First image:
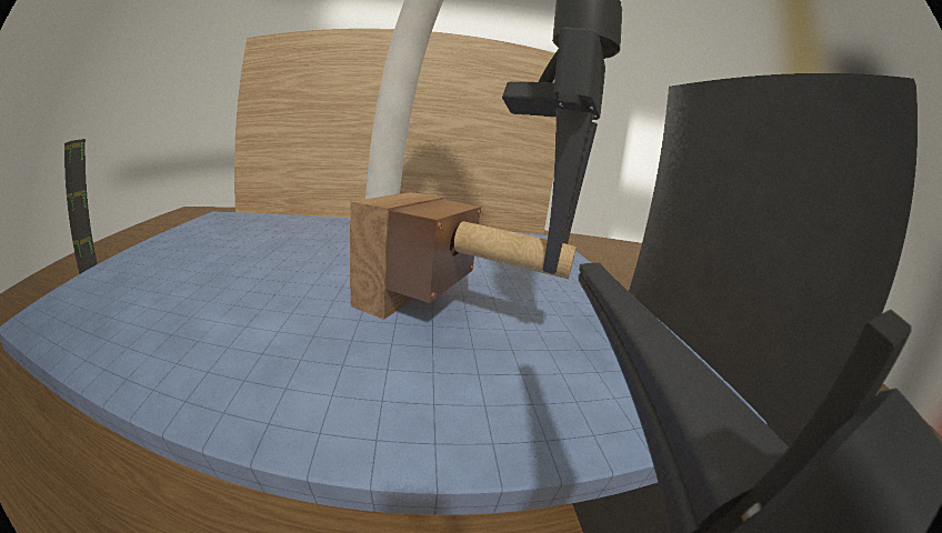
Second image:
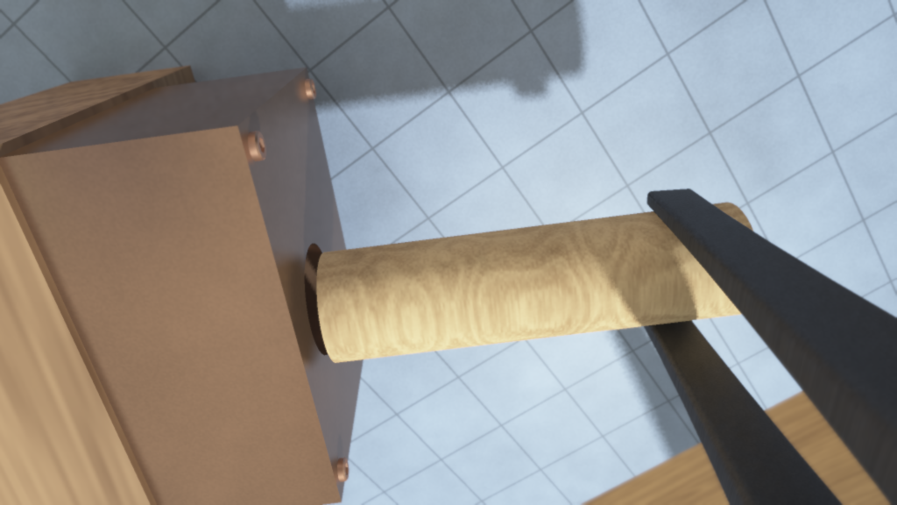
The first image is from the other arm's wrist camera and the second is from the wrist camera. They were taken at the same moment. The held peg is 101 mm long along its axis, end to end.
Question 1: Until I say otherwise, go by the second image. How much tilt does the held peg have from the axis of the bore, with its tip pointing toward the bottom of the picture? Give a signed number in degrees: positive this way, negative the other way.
0
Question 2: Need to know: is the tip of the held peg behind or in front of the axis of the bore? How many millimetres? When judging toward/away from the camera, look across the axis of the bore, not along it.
In front, 4.0 mm
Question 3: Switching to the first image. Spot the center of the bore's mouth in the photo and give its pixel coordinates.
x=457, y=240
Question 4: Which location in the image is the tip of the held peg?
x=461, y=236
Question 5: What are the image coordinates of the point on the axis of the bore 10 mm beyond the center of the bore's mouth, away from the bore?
x=467, y=243
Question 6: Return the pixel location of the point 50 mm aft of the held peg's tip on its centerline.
x=514, y=249
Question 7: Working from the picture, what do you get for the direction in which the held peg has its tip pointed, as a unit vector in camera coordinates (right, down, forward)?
[-0.92, -0.24, 0.32]
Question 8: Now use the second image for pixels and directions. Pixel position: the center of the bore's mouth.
x=320, y=298
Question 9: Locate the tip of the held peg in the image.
x=331, y=306
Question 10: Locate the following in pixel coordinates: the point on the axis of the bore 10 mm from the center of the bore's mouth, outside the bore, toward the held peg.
x=358, y=293
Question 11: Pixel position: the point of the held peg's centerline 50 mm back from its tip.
x=527, y=282
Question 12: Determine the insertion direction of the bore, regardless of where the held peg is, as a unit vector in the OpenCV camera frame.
[-0.99, 0.13, 0.03]
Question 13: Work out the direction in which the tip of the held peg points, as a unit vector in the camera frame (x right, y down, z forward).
[-0.99, 0.12, 0.03]
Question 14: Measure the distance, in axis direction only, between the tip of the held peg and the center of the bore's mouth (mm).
3.5 mm
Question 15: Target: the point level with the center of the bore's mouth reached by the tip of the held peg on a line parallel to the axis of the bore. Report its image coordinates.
x=317, y=308
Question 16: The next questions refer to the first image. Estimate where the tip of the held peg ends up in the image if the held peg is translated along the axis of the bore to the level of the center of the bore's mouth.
x=457, y=236
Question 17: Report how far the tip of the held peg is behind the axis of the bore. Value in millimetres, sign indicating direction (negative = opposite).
-1.5
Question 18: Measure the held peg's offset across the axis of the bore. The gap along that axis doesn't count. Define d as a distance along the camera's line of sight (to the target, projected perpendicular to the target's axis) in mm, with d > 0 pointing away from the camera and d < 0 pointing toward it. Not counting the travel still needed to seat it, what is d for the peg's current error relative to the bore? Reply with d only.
-1.5
